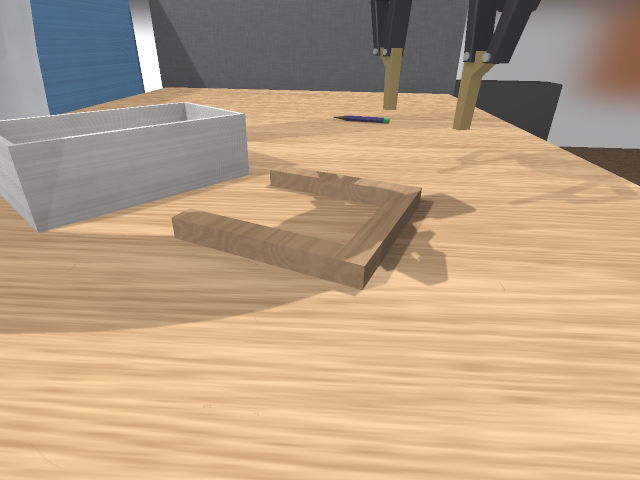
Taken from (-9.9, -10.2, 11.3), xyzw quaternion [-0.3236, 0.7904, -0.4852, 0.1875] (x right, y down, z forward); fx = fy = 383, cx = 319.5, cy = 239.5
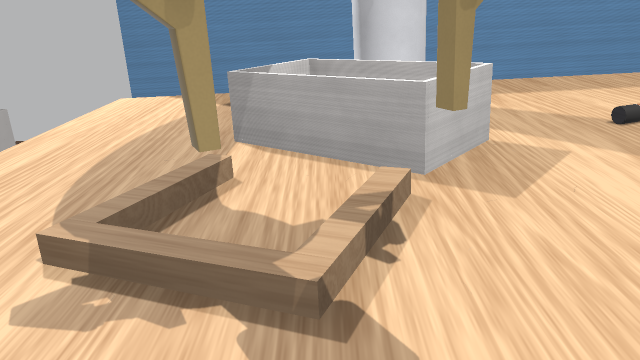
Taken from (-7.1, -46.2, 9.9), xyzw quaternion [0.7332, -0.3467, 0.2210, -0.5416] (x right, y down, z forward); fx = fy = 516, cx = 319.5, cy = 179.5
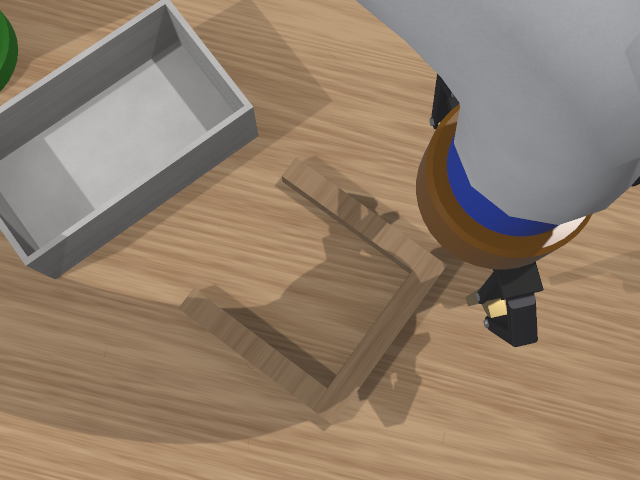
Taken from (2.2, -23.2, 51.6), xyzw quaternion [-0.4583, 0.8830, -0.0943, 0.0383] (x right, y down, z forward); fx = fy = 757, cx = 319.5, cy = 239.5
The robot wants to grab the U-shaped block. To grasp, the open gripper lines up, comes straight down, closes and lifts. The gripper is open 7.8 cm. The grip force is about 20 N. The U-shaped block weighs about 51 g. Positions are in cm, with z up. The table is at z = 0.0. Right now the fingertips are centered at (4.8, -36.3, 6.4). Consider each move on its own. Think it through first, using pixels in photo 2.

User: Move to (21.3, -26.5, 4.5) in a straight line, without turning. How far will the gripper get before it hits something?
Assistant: Path of the gripper's tip: (341, 125) to (384, 89)
Height above the table: 6.4 cm to 4.5 cm
After 12.8 cm, a finger hits the tray at (430, 87).
Answer: About 12.8 cm

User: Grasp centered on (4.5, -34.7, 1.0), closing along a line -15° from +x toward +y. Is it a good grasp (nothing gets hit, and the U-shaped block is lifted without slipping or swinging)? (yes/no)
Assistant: Open fingertips: (201, 313) and (389, 243)
Their height above the table: 1.0 cm
Way in: clear.
The fingers overlap it by 0.5 cm from their tips.
They meet a corner or a slope.
That's too steep for friction to hold.
Answer: no

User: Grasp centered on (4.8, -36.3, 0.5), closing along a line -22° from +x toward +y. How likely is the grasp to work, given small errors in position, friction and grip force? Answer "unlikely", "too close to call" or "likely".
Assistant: Open fingertips: (238, 329) and (440, 266)
Their height above the table: 0.5 cm
Way in: clear.
The fingers overlap it by 0.9 cm from their tips.
They meet a corner or a slope.
That's too steep for friction to hold.
Answer: unlikely

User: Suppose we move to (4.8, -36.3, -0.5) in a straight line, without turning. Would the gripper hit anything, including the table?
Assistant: Path of the gripper's tip: (341, 125) to (349, 321)
Height above the table: 6.4 cm to -0.5 cm
After 6.5 cm, a finger hits the table at (244, 353).
Answer: Yes

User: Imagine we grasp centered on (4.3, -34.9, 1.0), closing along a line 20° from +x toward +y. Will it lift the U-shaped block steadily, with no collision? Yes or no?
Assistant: Open fingertips: (250, 342) and (341, 232)
Their height above the table: 1.0 cm
Way in: a finger hits the U-shaped block at (352, 224).
Answer: No
